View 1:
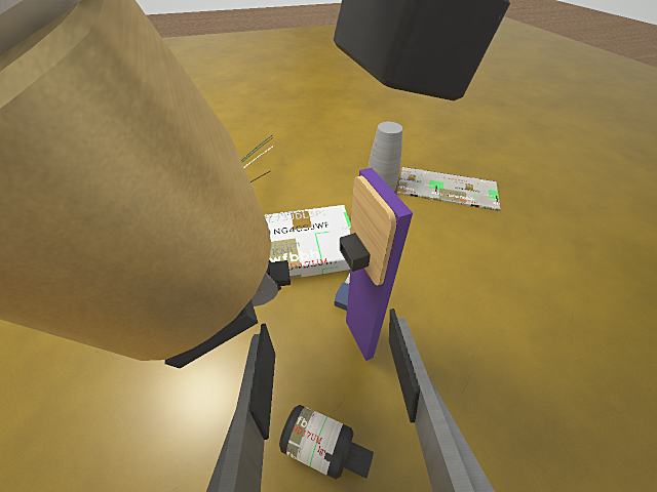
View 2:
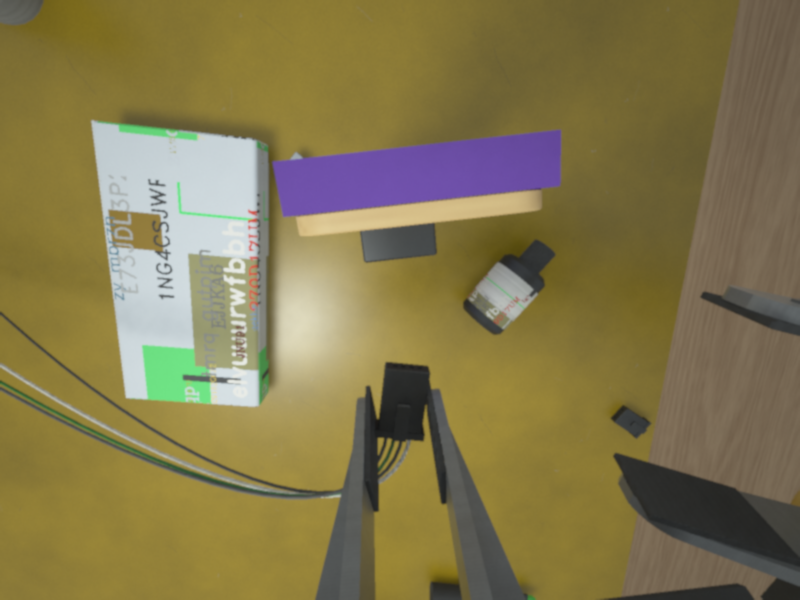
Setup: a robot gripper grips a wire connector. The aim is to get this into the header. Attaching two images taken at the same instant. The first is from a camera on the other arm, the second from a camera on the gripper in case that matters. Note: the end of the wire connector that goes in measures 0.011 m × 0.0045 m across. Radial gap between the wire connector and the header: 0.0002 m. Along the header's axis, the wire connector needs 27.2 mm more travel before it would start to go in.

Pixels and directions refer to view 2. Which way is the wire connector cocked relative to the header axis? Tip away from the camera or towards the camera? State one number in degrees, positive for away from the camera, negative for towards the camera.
2
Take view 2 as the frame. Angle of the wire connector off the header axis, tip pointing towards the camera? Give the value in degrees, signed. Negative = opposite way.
-2
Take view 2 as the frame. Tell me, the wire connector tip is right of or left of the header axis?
left
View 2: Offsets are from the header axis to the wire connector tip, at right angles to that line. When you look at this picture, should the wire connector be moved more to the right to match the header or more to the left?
right
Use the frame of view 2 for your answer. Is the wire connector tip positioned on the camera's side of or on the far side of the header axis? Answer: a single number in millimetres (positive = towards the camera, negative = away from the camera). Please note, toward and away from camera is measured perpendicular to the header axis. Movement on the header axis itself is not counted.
-1
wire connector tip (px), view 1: (289, 272)
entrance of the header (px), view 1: (345, 254)
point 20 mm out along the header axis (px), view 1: (305, 267)
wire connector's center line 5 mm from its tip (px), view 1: (277, 273)
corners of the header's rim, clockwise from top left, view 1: (340, 242), (351, 260), (350, 266), (340, 249)
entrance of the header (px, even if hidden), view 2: (400, 256)
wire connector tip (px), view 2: (407, 366)
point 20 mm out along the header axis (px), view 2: (409, 340)
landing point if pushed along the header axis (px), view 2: (395, 256)
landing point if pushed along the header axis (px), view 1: (344, 254)
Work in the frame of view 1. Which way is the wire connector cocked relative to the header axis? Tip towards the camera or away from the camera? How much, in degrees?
towards, 6°
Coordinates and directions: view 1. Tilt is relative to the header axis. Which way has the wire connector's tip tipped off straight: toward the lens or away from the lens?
Toward the lens, by 6°.
